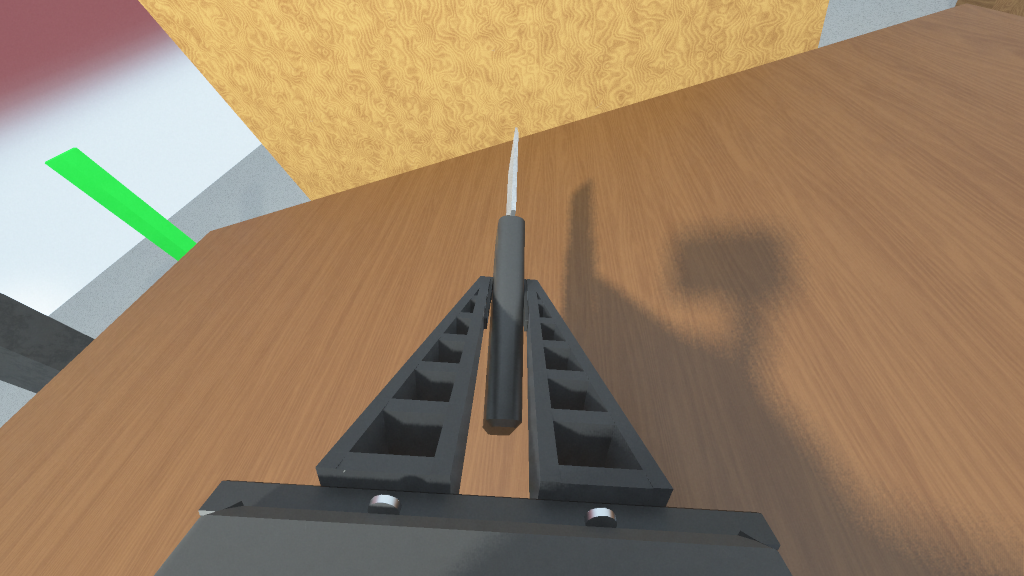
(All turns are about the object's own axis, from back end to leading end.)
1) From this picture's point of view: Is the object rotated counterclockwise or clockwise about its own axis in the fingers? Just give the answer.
Clockwise
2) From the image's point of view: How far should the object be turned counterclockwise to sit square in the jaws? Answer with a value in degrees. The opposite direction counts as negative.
5
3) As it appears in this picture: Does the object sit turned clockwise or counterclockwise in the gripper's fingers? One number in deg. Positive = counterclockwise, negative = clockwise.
-5
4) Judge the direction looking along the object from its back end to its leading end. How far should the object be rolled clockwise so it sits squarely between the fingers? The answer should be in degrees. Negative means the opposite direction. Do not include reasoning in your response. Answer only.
-5
